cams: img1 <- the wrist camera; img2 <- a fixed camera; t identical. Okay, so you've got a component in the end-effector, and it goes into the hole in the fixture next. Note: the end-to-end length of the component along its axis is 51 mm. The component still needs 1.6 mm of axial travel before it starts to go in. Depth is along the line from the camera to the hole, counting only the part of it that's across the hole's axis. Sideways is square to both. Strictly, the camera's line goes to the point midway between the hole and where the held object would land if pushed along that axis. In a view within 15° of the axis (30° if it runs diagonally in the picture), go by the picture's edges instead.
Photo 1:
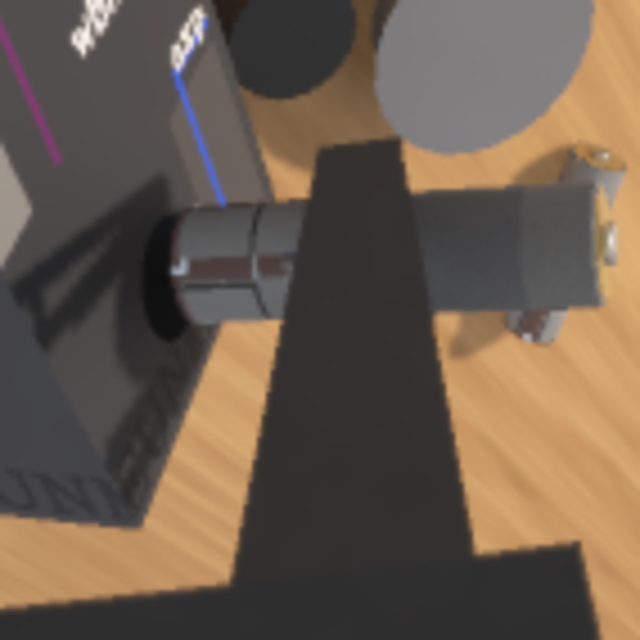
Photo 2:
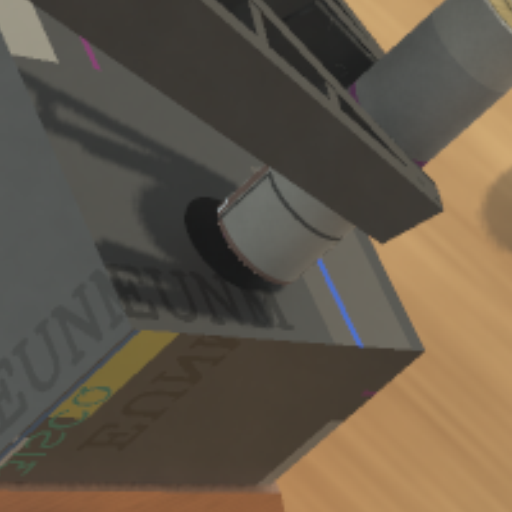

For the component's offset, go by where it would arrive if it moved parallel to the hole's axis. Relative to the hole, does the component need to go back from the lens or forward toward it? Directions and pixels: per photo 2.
Forward toward the lens, 2.1 mm.
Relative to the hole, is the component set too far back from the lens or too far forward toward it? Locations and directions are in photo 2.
Too far back from the lens, 2.1 mm.
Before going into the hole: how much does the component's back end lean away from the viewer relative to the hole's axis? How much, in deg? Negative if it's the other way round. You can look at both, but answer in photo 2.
5
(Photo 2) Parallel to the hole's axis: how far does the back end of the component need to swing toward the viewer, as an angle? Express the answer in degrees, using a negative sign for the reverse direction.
5
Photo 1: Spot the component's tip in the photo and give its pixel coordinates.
x=192, y=265
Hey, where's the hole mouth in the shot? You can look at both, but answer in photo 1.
x=171, y=277
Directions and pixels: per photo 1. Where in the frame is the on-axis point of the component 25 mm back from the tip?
x=390, y=254
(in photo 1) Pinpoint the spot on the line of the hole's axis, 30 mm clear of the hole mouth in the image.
x=409, y=286
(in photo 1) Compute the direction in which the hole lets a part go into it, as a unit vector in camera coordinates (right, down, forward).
[-0.97, -0.06, 0.24]
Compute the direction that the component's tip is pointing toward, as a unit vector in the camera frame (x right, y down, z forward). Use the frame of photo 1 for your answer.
[-0.98, 0.03, 0.21]
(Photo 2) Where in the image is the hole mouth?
x=230, y=243
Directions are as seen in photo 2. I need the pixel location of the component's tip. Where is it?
x=256, y=244
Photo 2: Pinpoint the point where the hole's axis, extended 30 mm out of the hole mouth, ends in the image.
x=376, y=108
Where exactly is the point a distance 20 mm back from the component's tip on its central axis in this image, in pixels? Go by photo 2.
x=358, y=152
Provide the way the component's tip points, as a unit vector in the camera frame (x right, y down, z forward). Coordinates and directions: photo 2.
[-0.71, 0.62, 0.32]
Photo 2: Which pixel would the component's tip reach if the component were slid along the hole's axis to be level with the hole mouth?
x=248, y=250
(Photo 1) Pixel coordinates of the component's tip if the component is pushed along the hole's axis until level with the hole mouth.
x=181, y=265
